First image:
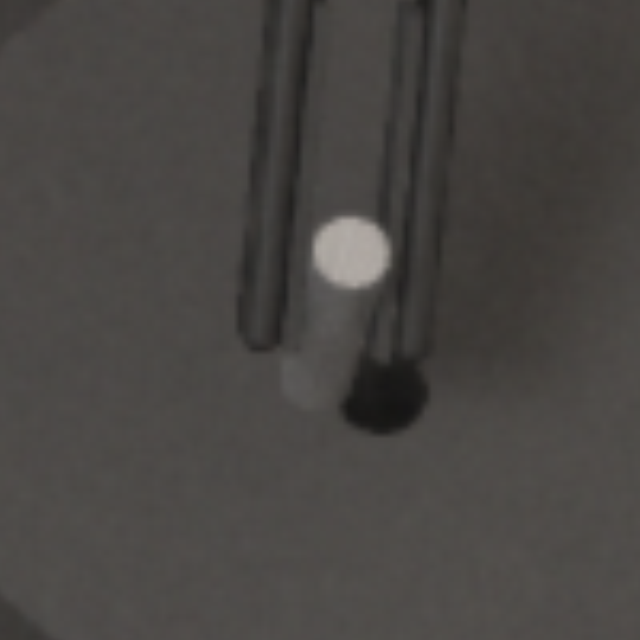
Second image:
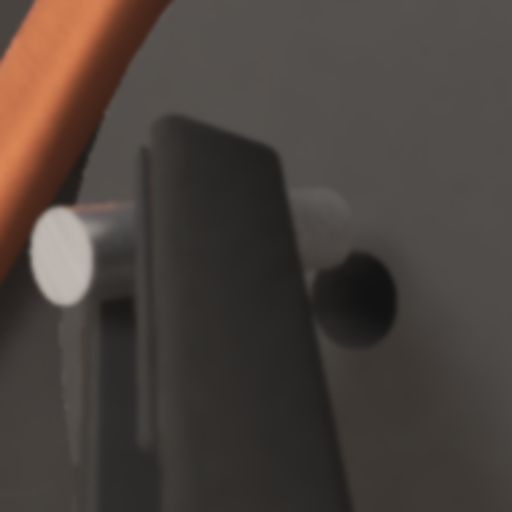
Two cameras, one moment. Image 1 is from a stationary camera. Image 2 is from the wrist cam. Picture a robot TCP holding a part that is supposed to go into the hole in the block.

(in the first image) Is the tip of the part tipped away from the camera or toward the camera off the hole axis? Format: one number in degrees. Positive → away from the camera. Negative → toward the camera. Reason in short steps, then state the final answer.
If it were straight, the part would be seen about 29° from end-on
It's seen about 25° from end-on
Its back end leans 29 - 25 = 4° toward the camera, so its tip points away from the camera
Final answer: 4
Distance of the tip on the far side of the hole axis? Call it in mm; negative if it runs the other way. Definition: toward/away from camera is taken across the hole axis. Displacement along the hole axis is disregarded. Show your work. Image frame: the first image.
The first image: tip at (316, 377), hole at (381, 393)
The second image: tip at (322, 228), hole at (353, 299)
Let g be the gap along the axis, d the offset away from the first image's camera, and s the offset to the right in the first image
s ≈ -7.2 mm
In the first image it looks 2.0 mm out along the axis: 0.48 g + 0.88 d + 0.01 s = 2.0
In the second image it looks 2.3 mm out along the axis: 0.52 g - 0.65 d + 0.55 s = 2.3
Solving: g = 8.9 mm, d = -2.5 mm
Final answer: -2.5
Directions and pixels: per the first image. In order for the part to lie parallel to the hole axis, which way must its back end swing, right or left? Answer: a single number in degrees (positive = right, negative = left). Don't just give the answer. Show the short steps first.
Tip at (316, 377)
30 mm back along its center line: (348, 261)
If it were straight, that would be at (307, 240)
The difference has a component of 39.7 px right
At about 9.58 px/mm, that's 39.7 / 9.58 = 4.1 mm
Its back end leans asin(4.1 / 30) = 8° that way, so its tip points left
Final answer: -8
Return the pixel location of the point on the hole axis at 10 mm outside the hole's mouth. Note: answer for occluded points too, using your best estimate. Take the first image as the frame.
(380, 350)
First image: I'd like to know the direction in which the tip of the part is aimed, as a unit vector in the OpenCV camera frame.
[-0.17, 0.43, 0.89]
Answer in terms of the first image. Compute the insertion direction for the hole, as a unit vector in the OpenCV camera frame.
[-0.03, 0.50, 0.87]
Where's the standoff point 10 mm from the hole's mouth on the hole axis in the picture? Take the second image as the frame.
(299, 303)
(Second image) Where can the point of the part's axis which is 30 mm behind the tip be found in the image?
(83, 254)
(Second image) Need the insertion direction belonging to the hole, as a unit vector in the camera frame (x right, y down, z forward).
[0.64, 0.05, 0.76]
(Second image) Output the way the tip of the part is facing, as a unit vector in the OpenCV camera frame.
[0.75, -0.02, 0.66]
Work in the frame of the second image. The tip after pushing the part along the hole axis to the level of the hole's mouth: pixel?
(369, 228)
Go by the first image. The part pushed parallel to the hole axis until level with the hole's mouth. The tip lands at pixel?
(318, 416)
